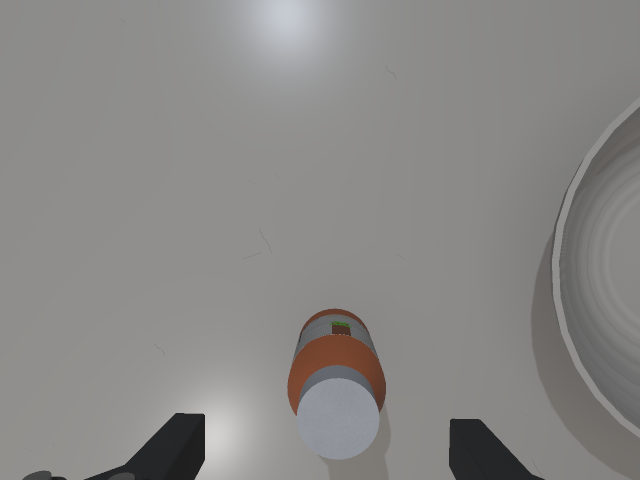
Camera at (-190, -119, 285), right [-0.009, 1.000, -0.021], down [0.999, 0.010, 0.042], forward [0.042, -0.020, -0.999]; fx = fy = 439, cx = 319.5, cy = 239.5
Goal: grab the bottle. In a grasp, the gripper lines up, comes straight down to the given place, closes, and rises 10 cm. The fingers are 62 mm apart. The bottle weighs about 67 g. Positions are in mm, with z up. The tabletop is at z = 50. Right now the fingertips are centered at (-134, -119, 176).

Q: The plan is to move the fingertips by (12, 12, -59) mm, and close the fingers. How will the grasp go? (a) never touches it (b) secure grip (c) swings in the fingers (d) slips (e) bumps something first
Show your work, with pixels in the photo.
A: Open fingertips: (278, 393) and (438, 396)
Their height above the table: 66 mm
Way in: clear.
The fingers overlap it by 23 mm from their tips.
Width at the pads: 35 mm
Once gripped, the pads press on it about 25° from head-on.
Weight: about 67 g
Center of mass: (335, 369), 1 mm horizontally from the middle of where it's gripped
The pads can hold that.
Answer: b
